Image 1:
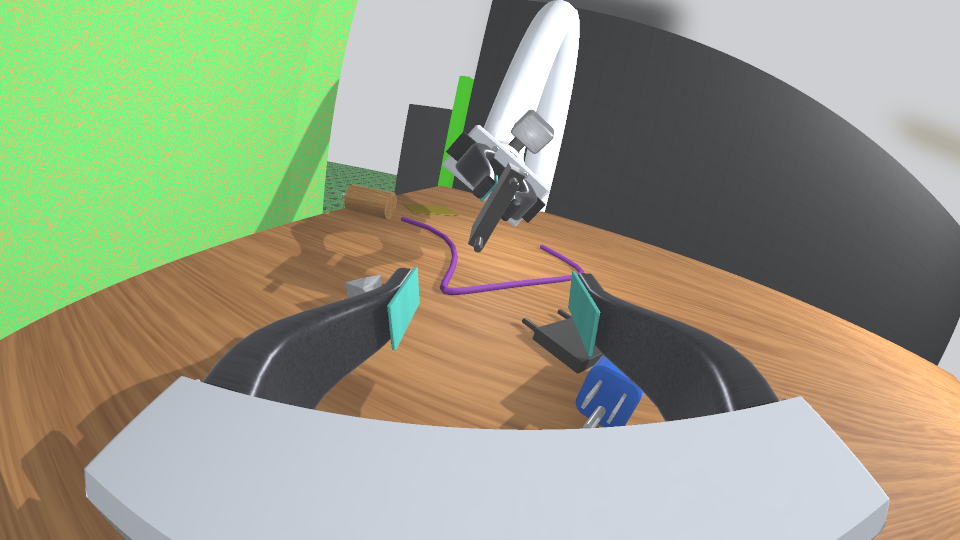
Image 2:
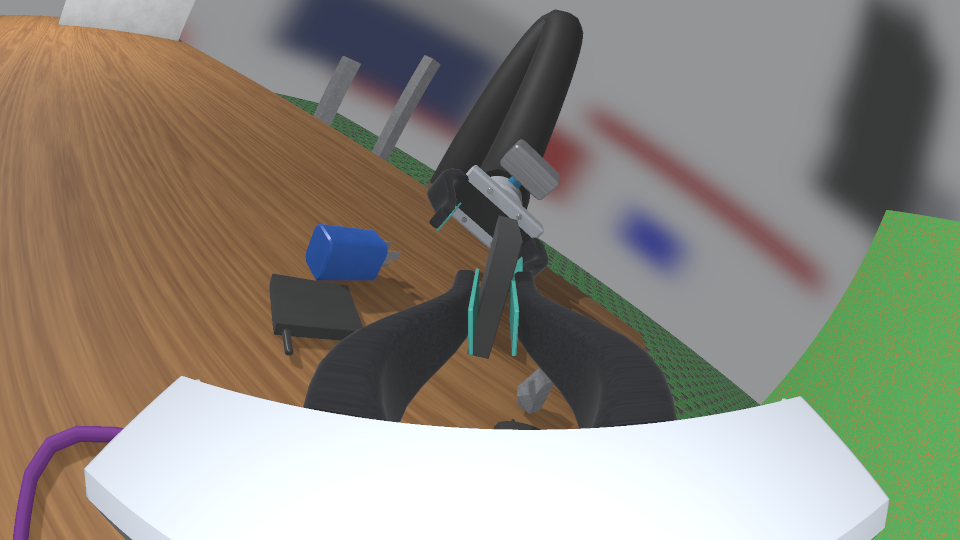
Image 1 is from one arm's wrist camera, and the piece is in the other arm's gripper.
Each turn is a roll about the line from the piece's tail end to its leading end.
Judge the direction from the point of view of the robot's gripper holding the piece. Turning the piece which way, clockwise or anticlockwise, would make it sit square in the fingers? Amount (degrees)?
13 deg anticlockwise
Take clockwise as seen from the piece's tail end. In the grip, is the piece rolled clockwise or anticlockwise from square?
Clockwise
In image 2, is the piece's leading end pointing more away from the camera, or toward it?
Away
